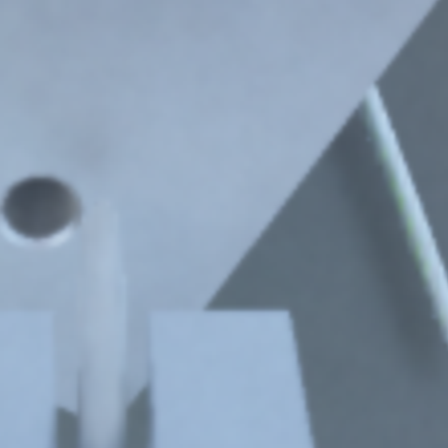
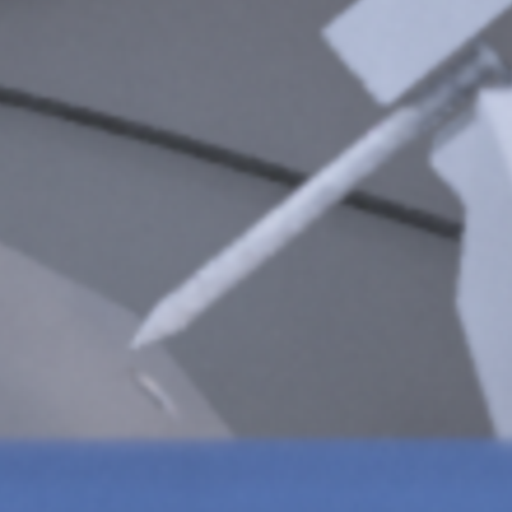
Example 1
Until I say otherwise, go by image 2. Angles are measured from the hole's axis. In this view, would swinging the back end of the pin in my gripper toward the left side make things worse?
No

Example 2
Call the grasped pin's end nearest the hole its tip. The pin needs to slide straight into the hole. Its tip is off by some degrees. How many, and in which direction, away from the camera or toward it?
5 degrees, away from the camera.

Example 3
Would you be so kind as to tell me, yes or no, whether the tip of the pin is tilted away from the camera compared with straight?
Yes

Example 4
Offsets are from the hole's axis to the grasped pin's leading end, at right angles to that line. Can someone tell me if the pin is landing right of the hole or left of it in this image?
It's landing left of it.

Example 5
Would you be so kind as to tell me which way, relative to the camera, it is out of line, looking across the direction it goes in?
Toward the camera

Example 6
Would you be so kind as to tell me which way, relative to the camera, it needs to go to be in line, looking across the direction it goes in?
Away from the camera

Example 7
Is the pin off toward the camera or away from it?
toward
